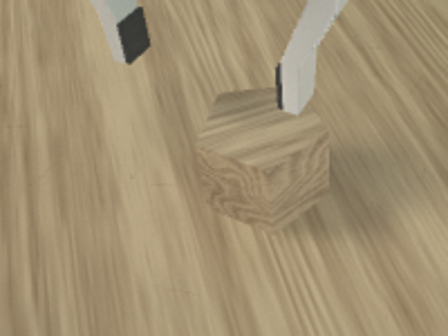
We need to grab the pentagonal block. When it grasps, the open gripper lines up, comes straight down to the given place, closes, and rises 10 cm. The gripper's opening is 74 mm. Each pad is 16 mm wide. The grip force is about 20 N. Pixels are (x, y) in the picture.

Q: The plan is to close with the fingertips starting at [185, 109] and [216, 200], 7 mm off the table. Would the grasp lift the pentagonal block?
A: No.
